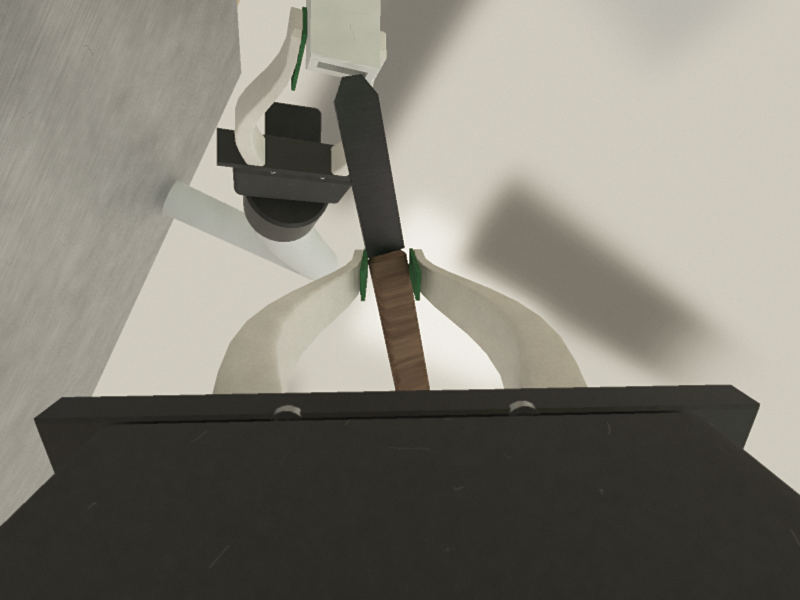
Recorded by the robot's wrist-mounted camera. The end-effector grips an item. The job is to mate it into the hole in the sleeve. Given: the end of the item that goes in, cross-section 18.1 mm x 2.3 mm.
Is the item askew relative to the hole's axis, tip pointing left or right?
Left
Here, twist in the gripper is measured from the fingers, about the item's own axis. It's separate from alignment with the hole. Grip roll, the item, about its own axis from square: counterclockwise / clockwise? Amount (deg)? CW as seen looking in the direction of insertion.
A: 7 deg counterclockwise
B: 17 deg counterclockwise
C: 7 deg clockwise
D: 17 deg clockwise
D
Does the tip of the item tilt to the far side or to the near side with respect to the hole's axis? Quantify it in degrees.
Near side, 19 deg
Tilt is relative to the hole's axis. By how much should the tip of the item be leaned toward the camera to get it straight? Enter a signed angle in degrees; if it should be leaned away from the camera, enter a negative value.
-19°
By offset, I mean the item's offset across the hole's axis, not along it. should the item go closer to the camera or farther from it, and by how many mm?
farther from the camera, 2.8 mm
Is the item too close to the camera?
Yes.
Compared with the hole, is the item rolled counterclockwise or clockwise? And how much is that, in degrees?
Counterclockwise, 5 deg
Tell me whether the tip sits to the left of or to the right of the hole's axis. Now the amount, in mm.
Right, 3.5 mm
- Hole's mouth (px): (342, 70)
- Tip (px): (351, 75)
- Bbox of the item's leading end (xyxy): [341, 73, 361, 77]
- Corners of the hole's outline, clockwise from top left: (318, 61), (368, 72), (365, 78), (316, 67)
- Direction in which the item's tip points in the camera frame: [-0.18, -0.92, -0.36]
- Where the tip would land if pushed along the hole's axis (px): (351, 66)
